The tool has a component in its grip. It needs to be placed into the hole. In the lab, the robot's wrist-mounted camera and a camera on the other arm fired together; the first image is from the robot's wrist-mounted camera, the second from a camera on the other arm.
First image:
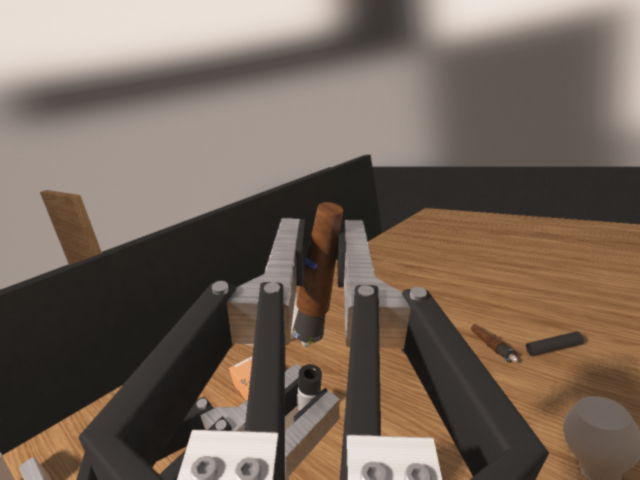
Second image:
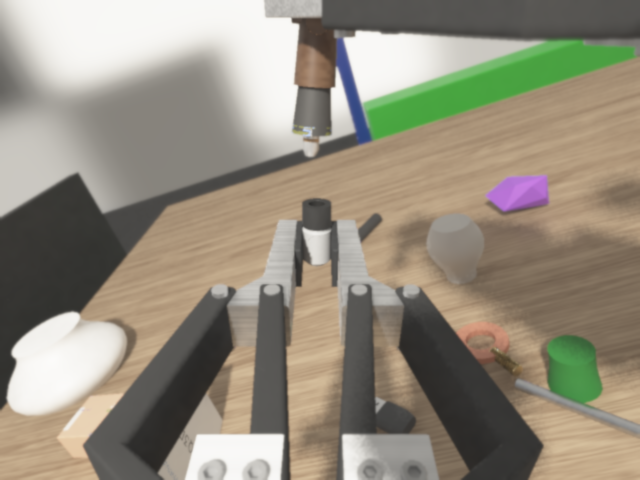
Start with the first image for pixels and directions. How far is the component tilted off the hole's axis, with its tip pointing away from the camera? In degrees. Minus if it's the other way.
0
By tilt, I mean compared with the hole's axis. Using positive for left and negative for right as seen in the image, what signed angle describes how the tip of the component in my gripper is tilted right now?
5°
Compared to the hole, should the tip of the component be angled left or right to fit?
Right.
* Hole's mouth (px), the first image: (310, 373)
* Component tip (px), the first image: (306, 344)
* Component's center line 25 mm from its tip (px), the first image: (313, 300)
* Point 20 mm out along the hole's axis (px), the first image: (312, 341)
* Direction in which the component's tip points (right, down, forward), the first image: [-0.15, 0.85, 0.51]
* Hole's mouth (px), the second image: (316, 203)
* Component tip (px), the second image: (310, 155)
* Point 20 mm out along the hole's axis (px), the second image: (316, 148)
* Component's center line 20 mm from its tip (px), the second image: (314, 94)
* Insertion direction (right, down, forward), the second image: [0.00, 0.91, 0.42]
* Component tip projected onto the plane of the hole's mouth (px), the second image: (310, 204)
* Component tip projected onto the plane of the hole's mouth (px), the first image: (304, 372)
